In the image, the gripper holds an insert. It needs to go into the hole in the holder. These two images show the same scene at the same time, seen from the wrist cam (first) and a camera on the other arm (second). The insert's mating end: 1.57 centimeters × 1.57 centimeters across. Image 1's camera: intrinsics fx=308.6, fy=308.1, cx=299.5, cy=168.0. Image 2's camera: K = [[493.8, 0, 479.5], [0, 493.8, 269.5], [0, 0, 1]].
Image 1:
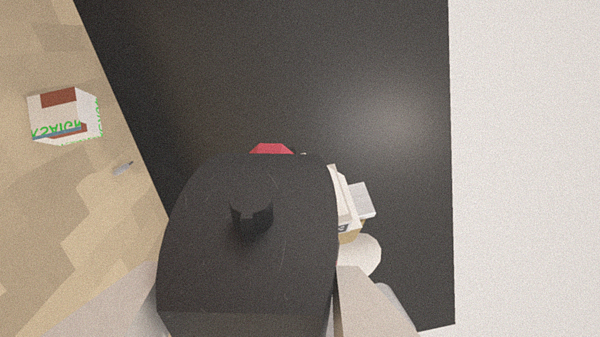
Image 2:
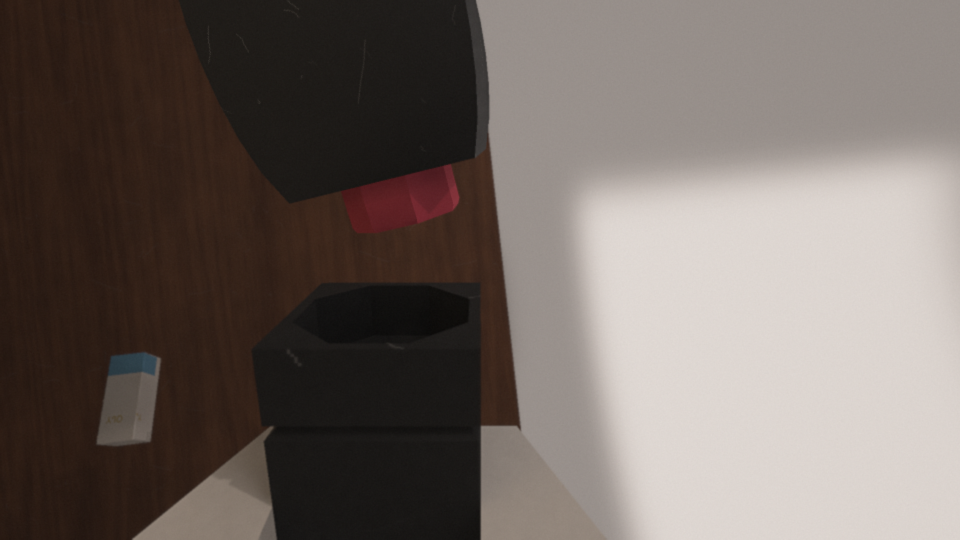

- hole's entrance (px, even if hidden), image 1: [282, 207]
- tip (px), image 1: [272, 164]
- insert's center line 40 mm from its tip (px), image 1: [253, 286]
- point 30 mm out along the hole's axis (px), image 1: [299, 277]
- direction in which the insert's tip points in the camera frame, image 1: [0.03, -0.62, 0.78]
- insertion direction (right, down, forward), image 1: [-0.21, -0.58, 0.79]
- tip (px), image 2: [408, 217]
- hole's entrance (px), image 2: [386, 309]
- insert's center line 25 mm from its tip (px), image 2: [359, 46]
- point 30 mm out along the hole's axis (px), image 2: [370, 6]
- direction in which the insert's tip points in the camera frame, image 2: [0.24, 0.93, 0.27]
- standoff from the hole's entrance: 6 mm
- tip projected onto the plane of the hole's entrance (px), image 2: [410, 256]
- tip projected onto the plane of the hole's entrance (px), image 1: [269, 153]
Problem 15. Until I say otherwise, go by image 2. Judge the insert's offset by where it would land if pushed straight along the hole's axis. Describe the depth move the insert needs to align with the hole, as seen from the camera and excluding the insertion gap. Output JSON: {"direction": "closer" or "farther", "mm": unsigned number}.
{"direction": "closer", "mm": 24}
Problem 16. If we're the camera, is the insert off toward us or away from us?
away from us
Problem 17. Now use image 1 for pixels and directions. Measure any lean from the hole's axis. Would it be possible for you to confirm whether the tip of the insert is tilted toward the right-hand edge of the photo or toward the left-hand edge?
It is tilted toward the right-hand edge.
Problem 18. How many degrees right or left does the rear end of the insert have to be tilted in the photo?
14° right.
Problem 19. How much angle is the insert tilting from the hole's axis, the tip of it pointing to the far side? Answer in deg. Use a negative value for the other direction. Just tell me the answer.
0
